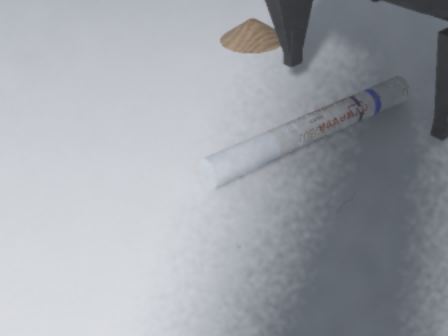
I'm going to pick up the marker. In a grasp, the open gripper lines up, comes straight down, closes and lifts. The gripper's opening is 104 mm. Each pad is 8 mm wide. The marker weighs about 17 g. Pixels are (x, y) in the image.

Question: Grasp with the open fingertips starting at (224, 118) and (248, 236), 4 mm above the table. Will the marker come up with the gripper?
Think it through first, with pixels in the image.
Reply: Way in: clear.
The fingers overlap it by 13 mm from their tips.
Width at the pads: 23 mm
Once gripped, the pads press on it head-on.
Weight: about 17 g
Center of mass: (312, 127), 54 mm horizontally from the middle of where it's gripped
The pads can hold that.
Answer: Yes.
